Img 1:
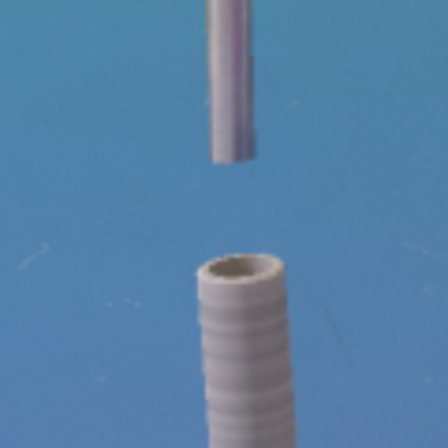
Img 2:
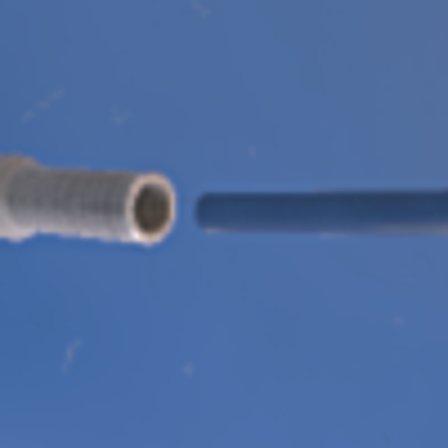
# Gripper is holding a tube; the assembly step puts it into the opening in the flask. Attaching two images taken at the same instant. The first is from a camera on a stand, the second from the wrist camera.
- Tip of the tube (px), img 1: (232, 157)
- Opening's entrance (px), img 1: (240, 266)
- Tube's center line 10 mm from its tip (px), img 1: (230, 85)
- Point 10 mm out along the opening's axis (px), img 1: (235, 196)
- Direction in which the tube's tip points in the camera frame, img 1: [0.01, 0.99, 0.10]
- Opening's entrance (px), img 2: (152, 208)
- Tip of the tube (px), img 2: (208, 212)
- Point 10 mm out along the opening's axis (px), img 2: (195, 211)
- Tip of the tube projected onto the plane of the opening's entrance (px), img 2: (143, 207)
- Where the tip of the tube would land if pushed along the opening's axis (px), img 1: (240, 261)
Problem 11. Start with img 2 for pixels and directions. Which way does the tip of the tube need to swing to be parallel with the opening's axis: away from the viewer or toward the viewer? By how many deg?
Toward, 2 degrees
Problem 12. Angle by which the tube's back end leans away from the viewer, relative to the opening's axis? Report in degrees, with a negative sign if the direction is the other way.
-2
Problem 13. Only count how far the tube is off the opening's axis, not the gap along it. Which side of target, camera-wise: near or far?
Near.
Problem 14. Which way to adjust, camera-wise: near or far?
Far.
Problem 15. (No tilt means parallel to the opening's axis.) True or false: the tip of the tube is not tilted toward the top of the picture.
True
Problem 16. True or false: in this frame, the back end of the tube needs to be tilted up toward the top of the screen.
False
